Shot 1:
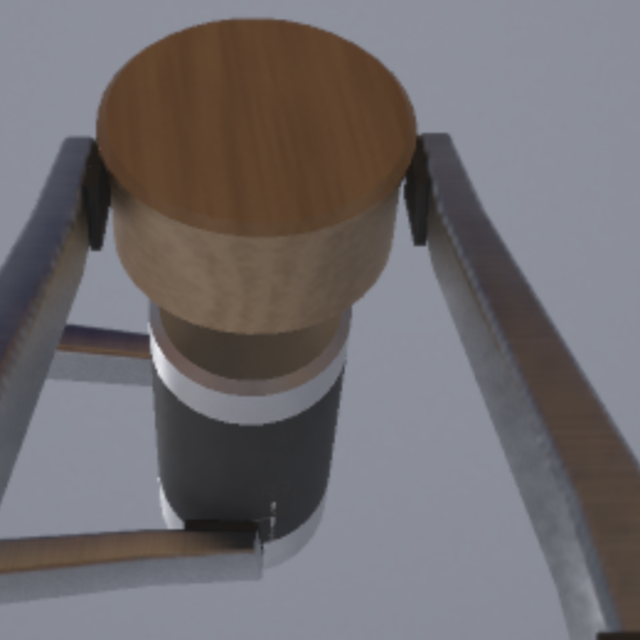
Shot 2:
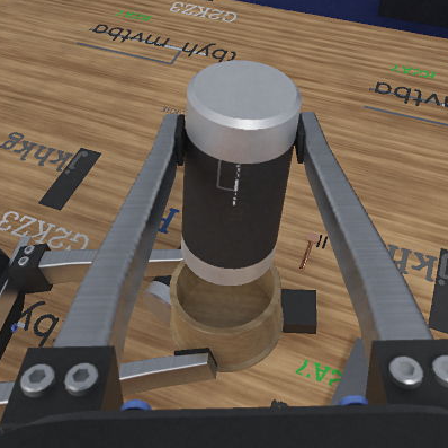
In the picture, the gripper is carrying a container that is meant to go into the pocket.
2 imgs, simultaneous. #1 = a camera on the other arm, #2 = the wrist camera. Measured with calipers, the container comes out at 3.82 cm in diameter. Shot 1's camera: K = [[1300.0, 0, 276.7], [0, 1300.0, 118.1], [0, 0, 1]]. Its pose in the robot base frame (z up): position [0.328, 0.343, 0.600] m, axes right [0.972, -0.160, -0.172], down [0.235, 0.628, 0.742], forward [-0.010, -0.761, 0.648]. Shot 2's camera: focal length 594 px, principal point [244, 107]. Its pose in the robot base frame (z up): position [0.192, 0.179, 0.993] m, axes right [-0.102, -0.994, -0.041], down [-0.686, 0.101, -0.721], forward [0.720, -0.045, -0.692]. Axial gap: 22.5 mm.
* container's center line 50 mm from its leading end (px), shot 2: [237, 158]
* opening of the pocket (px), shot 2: [225, 284]
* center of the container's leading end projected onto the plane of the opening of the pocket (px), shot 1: [253, 217]
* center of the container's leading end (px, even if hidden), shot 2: [227, 249]

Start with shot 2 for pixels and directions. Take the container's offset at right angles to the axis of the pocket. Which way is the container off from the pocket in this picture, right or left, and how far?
Right, 1.6 mm

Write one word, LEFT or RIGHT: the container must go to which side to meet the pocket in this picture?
LEFT
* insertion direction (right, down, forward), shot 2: [0.01, 0.81, 0.59]
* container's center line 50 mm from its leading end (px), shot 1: [245, 431]

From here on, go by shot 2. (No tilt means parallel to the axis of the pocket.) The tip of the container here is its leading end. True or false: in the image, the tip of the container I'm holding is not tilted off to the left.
False

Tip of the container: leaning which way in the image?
Left
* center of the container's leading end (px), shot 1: [250, 300]

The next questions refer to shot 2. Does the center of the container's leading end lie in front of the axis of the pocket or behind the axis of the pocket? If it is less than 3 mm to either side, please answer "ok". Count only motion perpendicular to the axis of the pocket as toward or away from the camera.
ok
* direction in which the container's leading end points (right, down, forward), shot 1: [0.04, -0.67, -0.74]
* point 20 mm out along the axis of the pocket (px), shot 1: [251, 298]
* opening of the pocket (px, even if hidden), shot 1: [253, 224]
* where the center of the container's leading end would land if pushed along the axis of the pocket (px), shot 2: [229, 284]
